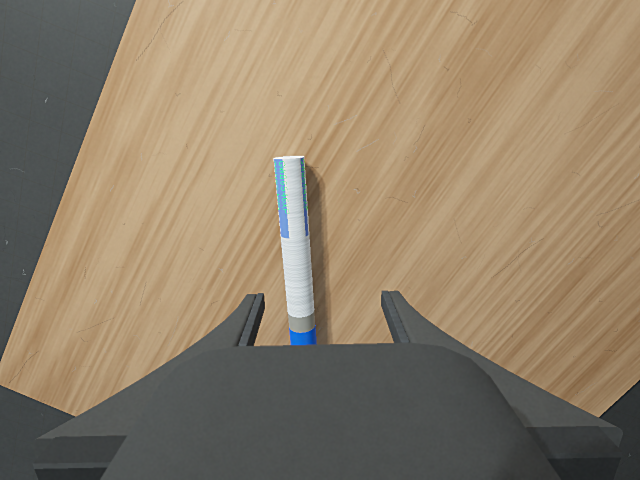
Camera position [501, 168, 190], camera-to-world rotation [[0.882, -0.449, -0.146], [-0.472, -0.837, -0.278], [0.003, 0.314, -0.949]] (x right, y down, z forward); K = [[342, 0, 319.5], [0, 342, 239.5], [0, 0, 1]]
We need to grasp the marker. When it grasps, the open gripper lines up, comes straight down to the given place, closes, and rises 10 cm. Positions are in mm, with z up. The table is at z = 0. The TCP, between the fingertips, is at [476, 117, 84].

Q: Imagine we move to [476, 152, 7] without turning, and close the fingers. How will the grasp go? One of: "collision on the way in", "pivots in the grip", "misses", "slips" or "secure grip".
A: secure grip

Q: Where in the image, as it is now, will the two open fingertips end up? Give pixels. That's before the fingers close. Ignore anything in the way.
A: [253, 177] and [329, 176]

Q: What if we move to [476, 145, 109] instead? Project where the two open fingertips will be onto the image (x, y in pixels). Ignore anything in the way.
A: [193, 261] and [351, 257]

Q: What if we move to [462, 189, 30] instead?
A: [173, 127] and [263, 125]

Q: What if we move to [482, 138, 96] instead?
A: [239, 254] and [375, 251]

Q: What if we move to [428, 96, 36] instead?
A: [220, 327] and [297, 325]

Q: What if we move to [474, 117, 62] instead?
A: [269, 275] and [367, 272]

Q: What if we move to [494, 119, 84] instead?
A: [309, 274] and [429, 271]

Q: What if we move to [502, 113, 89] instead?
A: [339, 284] and [462, 281]

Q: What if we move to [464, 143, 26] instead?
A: [234, 212] and [316, 210]
